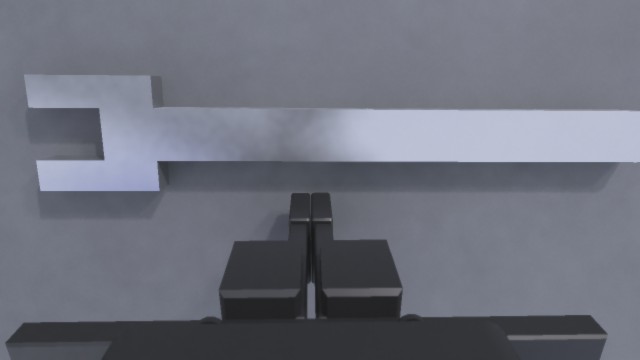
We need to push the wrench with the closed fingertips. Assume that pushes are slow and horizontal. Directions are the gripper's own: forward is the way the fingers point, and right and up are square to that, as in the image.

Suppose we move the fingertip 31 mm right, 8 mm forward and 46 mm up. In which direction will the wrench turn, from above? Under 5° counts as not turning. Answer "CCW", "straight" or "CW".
CCW
